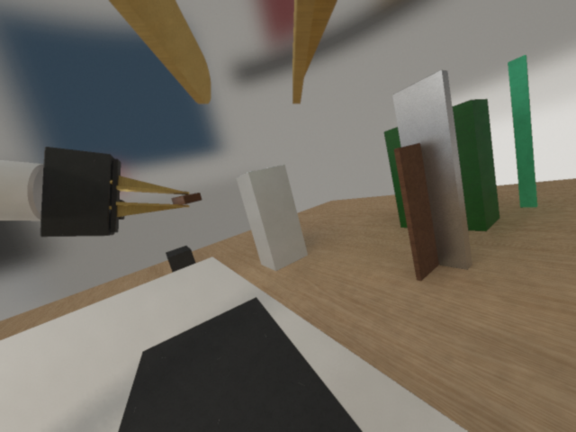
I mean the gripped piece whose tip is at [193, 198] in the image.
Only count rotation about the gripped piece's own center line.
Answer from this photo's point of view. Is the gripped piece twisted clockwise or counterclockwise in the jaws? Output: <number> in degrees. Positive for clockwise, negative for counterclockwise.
-18.5
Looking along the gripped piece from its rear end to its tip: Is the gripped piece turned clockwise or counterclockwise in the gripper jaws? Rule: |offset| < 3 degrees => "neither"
Clockwise
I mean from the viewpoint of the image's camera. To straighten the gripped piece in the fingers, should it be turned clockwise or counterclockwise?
Clockwise
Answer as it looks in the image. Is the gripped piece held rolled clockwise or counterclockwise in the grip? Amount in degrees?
Counterclockwise, 18.5 degrees
